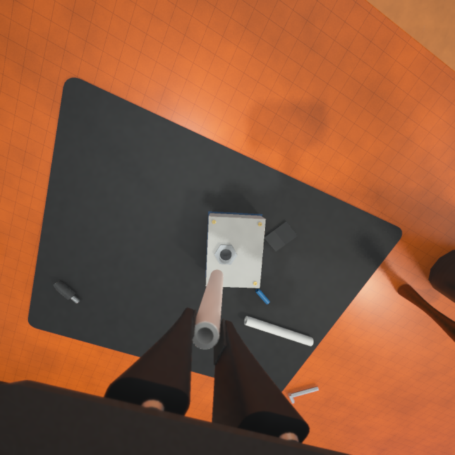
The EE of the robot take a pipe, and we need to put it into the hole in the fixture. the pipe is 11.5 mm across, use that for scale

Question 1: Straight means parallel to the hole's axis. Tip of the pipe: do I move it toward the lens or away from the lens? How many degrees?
Toward the lens, 9°

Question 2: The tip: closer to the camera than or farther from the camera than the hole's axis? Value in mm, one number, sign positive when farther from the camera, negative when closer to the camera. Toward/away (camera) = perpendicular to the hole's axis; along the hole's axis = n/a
+8.1

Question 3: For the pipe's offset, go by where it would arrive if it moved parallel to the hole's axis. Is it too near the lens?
No

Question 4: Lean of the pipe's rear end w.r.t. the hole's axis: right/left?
Left

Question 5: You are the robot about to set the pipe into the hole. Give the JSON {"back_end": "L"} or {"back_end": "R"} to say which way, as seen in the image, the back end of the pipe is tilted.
{"back_end": "L"}
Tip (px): (216, 276)
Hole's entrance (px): (225, 254)
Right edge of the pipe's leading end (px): (223, 275)
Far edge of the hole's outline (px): (225, 260)
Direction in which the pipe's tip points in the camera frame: [0.00, -0.01, 1.00]
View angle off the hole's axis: 17°

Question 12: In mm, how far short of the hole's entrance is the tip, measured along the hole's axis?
Can't tell exactly at this size: about 26 to 50 mm. A closer look would help.
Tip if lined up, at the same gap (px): (226, 266)
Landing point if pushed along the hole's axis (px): (217, 262)
